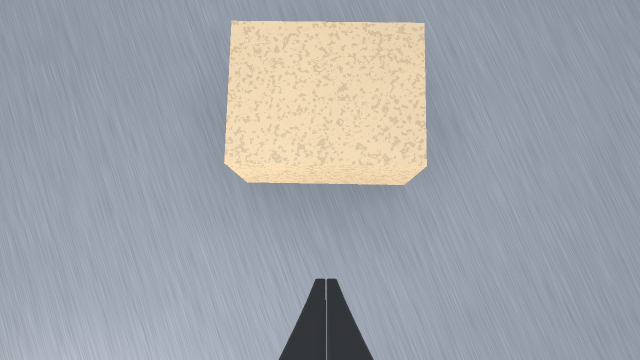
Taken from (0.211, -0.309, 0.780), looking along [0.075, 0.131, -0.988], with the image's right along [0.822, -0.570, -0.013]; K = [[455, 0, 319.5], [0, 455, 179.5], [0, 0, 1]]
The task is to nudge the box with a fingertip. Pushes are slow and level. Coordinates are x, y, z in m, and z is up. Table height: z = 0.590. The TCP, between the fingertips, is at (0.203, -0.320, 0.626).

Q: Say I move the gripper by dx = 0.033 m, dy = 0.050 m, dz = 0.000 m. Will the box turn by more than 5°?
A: No.
